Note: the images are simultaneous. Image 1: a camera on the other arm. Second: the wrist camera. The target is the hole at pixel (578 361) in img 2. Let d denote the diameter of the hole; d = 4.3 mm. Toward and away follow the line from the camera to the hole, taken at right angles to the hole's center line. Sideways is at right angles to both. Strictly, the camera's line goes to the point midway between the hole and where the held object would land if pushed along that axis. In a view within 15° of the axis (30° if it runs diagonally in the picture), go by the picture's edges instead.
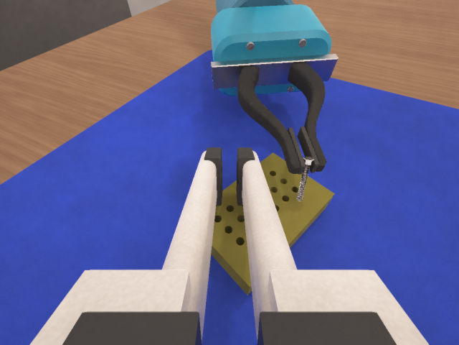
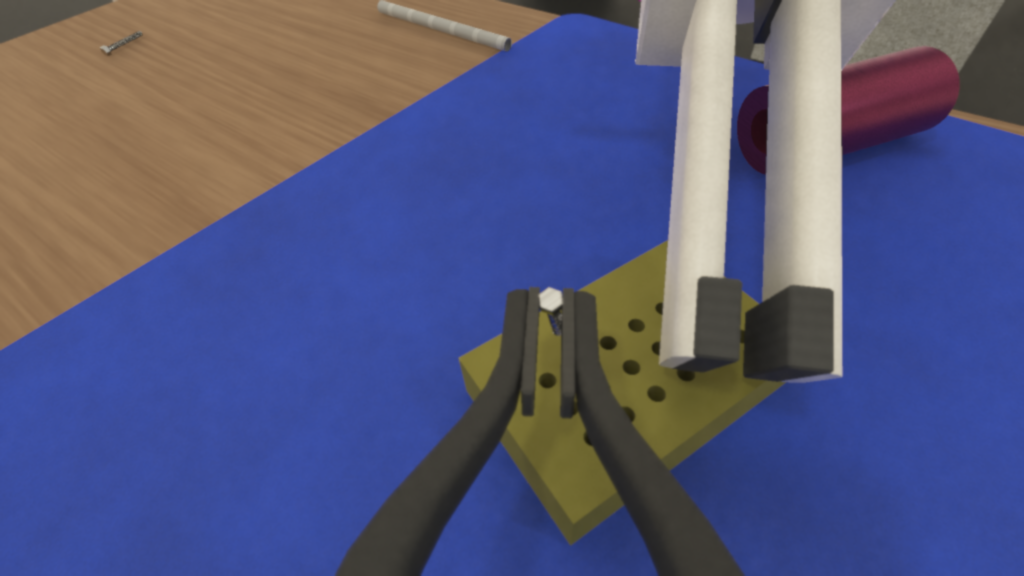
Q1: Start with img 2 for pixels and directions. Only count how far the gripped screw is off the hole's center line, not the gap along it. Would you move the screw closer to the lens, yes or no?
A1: Yes
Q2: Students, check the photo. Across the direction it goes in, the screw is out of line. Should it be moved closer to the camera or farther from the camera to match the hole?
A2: Closer
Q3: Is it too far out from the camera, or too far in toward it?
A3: Too far out from the camera, 4.7 mm.
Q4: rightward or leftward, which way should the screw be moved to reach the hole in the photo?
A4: rightward
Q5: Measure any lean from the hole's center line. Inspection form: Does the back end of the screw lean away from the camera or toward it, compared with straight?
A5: The back end leans 21° toward the camera.
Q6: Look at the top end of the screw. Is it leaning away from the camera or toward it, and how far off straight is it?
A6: Toward the camera, 21 degrees
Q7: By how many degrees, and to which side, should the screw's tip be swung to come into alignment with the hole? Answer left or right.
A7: 3 degrees, left
